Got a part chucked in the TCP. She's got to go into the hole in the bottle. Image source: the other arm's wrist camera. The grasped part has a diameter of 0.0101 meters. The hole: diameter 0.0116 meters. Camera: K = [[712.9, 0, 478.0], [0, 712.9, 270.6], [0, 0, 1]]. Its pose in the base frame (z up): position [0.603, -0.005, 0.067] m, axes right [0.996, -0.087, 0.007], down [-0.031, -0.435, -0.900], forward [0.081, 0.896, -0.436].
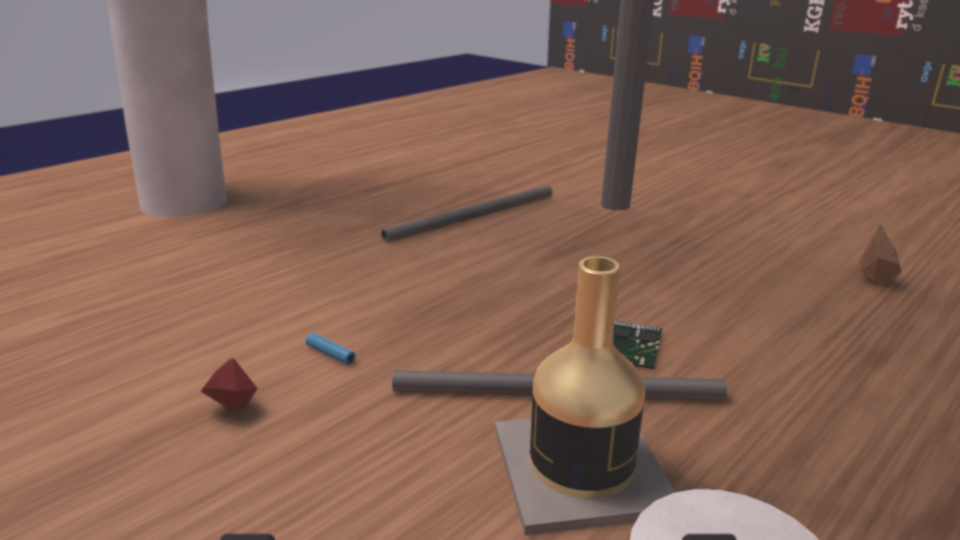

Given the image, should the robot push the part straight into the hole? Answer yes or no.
No. Move the part 3.6 mm left and 0.8 mm toward the camera. Then push it straight in.

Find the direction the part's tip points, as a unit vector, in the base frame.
[-0.02, -0.02, -1.00]

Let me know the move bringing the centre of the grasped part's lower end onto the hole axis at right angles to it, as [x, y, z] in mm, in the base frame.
[-3.7, 0.2, 0.0]
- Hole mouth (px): [599, 264]
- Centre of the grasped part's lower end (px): [615, 205]
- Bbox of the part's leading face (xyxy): [600, 201, 630, 210]
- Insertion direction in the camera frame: [-0.01, 0.90, 0.44]
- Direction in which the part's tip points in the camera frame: [-0.02, 0.91, 0.42]
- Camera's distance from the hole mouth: 26.0 cm
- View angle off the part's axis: 71°
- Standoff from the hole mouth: 22.5 mm
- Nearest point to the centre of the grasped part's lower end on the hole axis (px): [604, 205]
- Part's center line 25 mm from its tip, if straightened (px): [622, 134]
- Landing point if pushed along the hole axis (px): [609, 264]
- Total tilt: 2°
